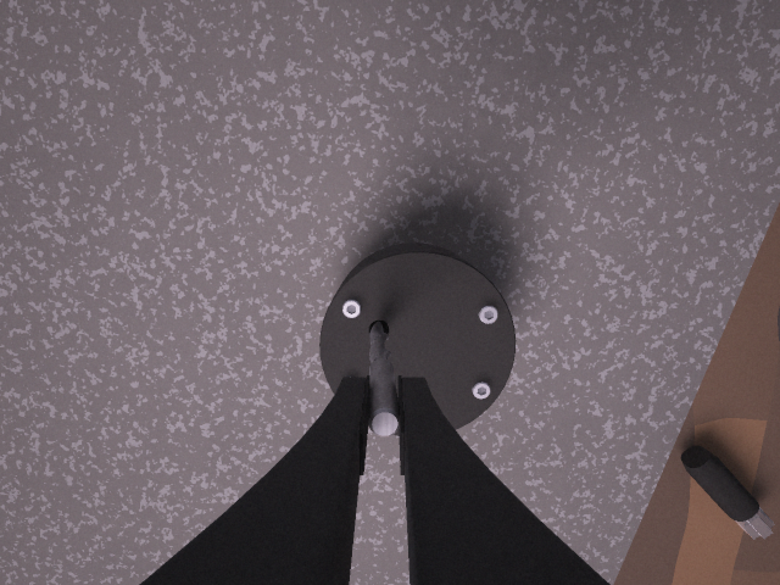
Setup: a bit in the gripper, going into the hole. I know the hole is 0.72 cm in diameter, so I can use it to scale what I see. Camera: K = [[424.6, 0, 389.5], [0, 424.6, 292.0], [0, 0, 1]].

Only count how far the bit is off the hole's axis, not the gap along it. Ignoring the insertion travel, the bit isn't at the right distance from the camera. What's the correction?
Move it farther from the camera.

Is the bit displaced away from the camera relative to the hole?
No

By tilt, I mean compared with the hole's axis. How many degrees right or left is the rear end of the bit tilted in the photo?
2° right.

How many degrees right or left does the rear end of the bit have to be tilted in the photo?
2° left.

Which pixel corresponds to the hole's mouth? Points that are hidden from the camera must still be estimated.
(379, 329)

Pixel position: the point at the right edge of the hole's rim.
(389, 330)

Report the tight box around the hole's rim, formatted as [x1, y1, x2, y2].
[369, 320, 389, 339]

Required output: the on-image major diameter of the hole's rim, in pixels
20 px

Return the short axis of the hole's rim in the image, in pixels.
19 px

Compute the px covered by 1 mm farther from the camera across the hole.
2.7

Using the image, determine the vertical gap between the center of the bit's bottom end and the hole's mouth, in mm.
3.4 mm

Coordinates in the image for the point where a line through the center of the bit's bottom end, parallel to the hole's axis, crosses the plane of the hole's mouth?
(379, 327)

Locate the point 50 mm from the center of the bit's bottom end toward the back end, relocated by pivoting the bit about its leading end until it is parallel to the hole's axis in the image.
(373, 392)
